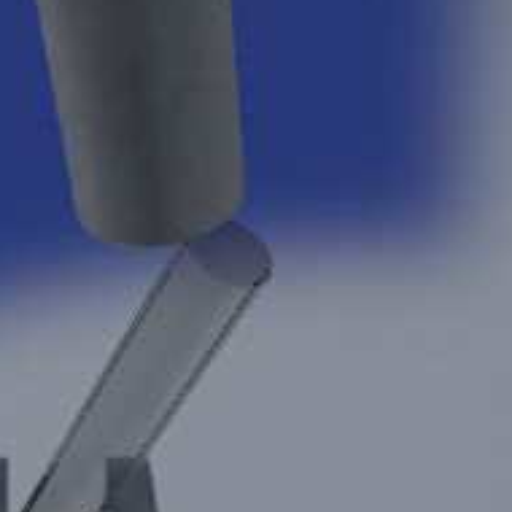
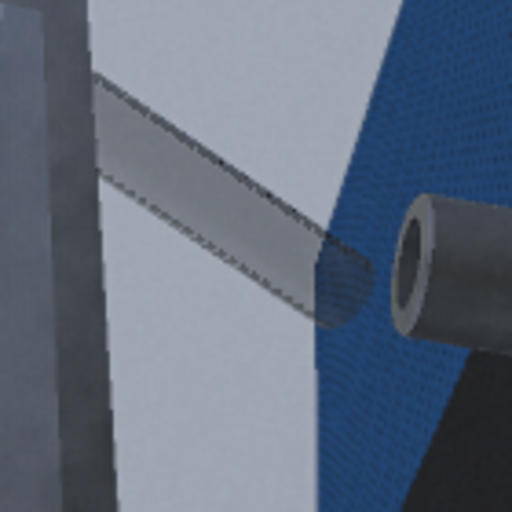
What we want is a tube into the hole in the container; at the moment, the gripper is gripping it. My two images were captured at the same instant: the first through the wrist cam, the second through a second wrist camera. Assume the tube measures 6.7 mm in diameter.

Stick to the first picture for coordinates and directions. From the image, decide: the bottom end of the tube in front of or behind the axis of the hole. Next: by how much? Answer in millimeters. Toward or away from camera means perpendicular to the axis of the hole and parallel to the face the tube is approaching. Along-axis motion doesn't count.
in front, 1.2 mm

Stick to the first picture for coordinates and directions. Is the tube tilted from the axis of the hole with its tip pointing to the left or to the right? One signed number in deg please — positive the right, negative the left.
29

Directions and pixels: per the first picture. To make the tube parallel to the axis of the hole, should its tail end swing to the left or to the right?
right

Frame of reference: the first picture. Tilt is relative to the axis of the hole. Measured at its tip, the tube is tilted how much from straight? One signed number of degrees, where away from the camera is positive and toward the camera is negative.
-10°

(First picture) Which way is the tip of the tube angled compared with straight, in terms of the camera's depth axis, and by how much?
Toward the camera, 10°

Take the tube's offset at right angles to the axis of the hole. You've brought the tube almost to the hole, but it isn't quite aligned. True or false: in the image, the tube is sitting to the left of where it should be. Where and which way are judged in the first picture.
False

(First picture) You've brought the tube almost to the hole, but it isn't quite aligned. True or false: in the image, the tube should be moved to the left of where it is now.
True
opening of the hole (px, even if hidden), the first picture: (160, 202)
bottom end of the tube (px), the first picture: (229, 251)
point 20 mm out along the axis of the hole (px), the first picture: (188, 416)
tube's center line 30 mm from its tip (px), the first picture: (79, 486)
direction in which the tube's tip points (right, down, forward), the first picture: [0.32, -0.56, -0.77]
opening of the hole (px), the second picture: (408, 263)
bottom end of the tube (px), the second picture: (345, 293)
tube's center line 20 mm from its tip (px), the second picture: (154, 163)
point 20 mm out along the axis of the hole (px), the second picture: (156, 219)
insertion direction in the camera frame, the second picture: [0.98, 0.17, -0.10]
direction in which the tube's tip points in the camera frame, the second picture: [0.81, 0.54, 0.23]
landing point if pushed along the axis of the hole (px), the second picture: (394, 302)
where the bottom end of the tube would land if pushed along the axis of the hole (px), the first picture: (224, 203)

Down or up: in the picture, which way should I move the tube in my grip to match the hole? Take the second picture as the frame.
up

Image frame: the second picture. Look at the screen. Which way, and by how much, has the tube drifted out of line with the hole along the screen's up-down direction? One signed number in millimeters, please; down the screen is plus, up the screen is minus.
+3.3 mm
